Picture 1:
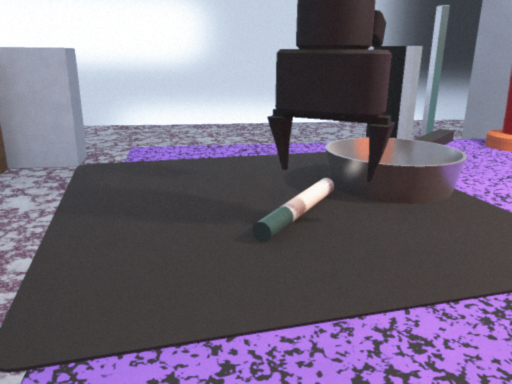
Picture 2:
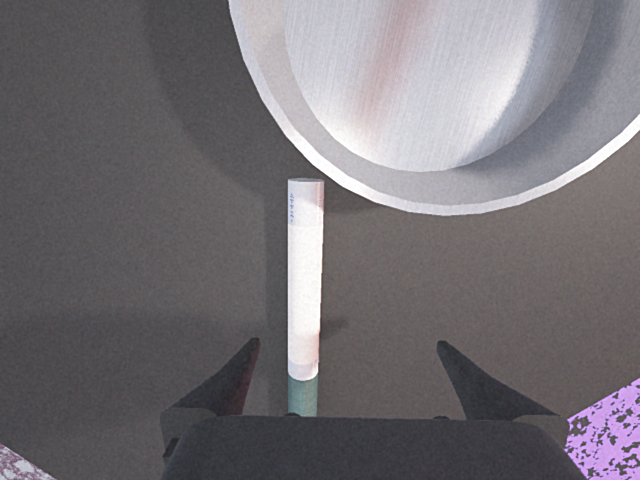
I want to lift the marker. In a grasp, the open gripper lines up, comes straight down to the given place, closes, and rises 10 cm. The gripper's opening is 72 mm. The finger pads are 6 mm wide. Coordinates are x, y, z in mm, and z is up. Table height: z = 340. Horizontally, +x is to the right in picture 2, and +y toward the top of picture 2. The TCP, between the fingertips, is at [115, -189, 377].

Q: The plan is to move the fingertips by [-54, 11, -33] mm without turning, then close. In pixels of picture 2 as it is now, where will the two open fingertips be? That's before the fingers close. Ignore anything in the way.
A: [167, 282] and [308, 284]

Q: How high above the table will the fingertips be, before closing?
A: 4 mm

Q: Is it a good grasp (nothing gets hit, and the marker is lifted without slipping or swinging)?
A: No.

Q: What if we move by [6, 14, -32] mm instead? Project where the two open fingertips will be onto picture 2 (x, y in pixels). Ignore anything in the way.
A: [283, 279] and [429, 281]

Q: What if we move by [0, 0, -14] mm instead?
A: [266, 324] and [426, 326]

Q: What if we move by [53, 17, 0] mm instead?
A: [393, 306] and [580, 309]
